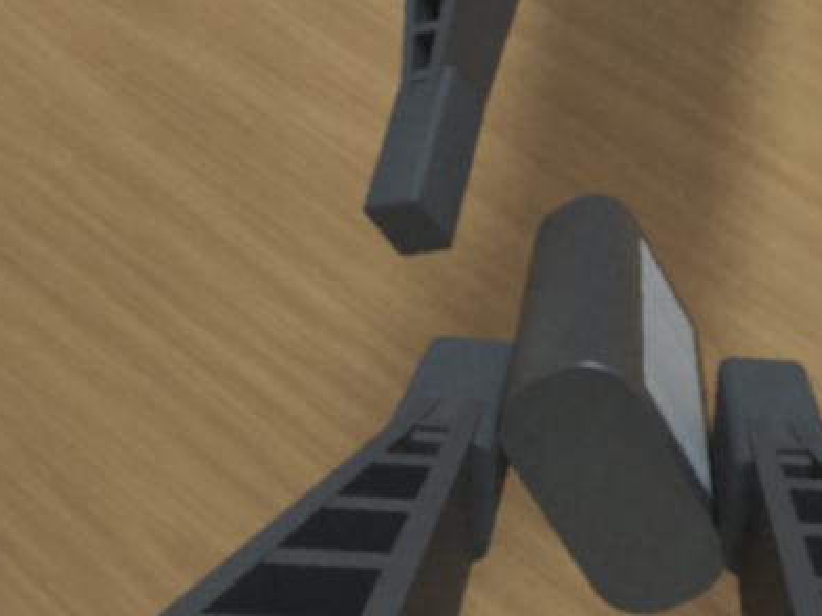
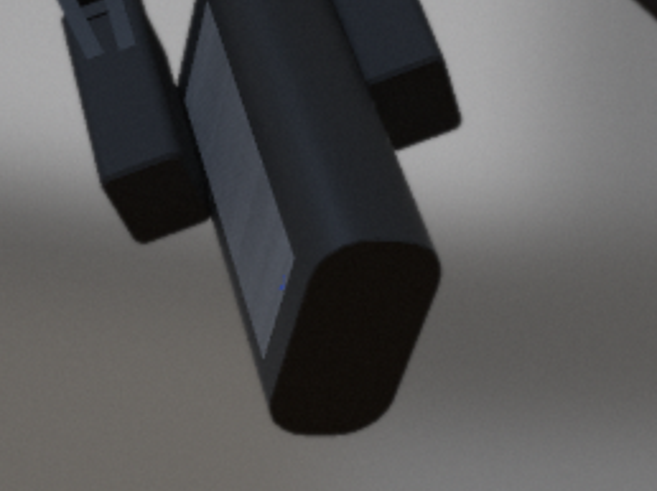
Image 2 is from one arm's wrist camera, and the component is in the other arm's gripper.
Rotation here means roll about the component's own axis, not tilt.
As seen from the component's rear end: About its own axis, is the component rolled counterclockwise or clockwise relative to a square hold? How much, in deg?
31.8° counterclockwise

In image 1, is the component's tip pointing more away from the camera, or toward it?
away
